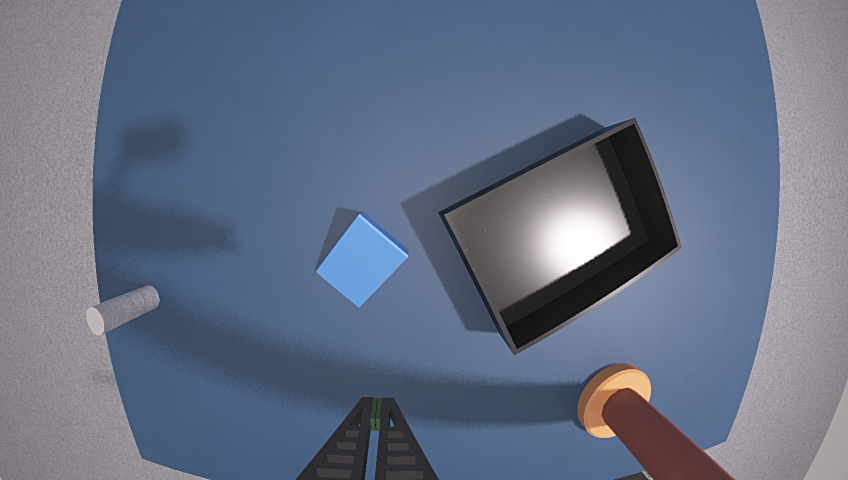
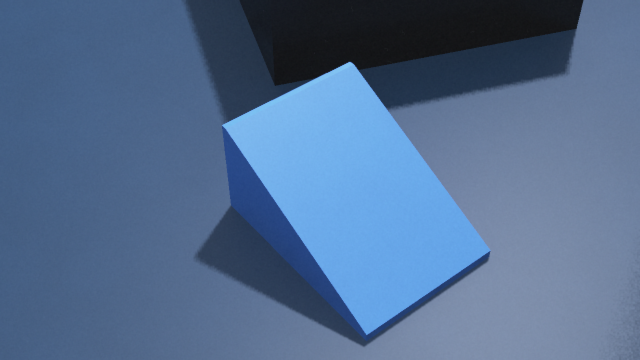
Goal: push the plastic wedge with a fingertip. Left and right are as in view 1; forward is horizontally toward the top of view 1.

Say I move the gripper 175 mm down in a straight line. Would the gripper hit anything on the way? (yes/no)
no
